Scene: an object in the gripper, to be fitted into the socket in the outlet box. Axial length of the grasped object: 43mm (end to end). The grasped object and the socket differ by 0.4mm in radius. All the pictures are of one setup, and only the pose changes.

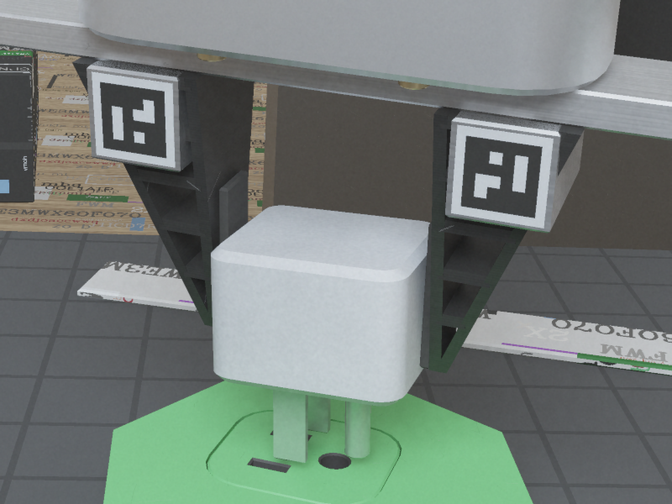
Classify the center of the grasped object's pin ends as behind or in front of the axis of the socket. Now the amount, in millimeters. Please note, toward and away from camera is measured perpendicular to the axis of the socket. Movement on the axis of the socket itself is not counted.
In front, 1 mm
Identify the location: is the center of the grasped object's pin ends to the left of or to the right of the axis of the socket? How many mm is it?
Right, 4 mm
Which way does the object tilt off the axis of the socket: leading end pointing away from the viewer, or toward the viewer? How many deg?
Toward, 1°
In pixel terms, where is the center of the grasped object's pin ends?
x=327, y=449
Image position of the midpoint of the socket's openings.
x=305, y=454
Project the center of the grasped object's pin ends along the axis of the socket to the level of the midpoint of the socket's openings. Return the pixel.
x=327, y=459
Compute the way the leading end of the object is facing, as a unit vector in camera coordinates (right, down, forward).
[-0.01, 0.94, 0.34]
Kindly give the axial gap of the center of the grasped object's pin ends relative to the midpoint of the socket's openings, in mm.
2 mm

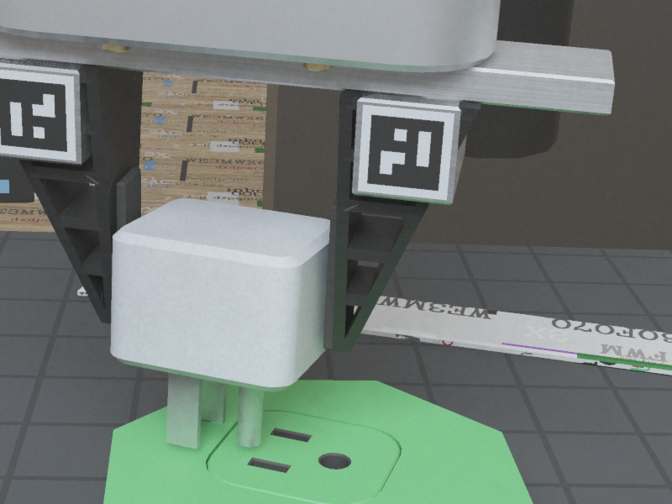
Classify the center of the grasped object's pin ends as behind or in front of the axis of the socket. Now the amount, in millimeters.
Behind, 4 mm
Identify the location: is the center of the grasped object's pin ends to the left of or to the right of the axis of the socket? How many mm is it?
Left, 16 mm
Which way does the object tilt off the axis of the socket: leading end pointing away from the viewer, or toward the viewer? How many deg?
Toward, 4°
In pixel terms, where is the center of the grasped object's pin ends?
x=220, y=438
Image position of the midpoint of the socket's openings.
x=305, y=454
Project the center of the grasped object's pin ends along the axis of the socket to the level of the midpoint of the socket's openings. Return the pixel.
x=220, y=441
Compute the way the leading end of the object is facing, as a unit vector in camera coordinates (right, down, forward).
[-0.07, 0.95, 0.29]
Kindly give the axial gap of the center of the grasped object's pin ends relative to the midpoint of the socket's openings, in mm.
1 mm

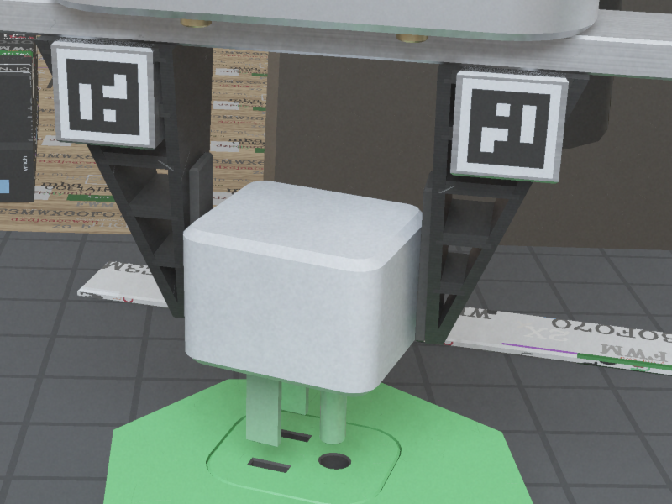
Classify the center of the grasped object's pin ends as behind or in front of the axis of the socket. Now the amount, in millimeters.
In front, 5 mm
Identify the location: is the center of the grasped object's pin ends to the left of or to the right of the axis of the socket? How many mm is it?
Left, 1 mm
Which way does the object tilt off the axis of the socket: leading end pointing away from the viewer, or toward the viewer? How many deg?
Away, 2°
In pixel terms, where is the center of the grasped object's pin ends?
x=303, y=432
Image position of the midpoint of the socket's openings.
x=305, y=454
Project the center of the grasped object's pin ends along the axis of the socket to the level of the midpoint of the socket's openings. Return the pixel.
x=301, y=469
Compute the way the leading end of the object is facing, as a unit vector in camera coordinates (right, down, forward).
[-0.03, 0.92, 0.39]
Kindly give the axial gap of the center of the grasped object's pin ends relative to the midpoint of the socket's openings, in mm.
8 mm

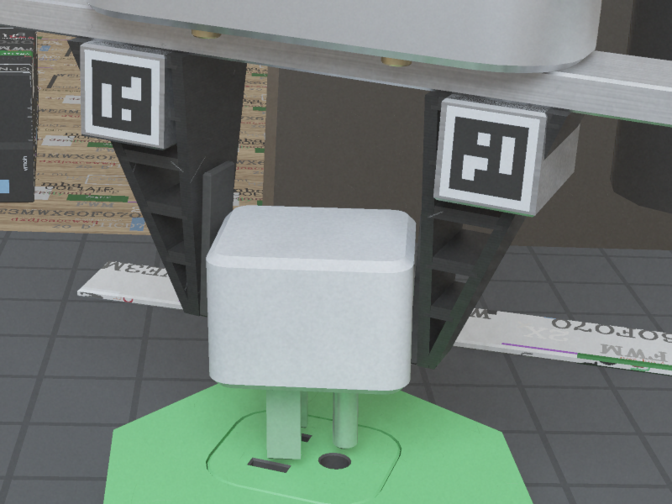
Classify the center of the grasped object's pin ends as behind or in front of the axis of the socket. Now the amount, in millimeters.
Behind, 1 mm
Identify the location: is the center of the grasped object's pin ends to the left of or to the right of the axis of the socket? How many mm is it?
Right, 2 mm
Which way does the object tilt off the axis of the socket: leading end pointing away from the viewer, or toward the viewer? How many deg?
0°
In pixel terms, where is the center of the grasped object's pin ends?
x=314, y=443
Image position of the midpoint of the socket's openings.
x=305, y=454
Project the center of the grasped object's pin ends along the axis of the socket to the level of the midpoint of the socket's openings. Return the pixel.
x=313, y=453
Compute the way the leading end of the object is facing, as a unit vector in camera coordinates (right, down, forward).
[-0.01, 0.94, 0.35]
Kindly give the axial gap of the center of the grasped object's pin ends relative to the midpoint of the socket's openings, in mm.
2 mm
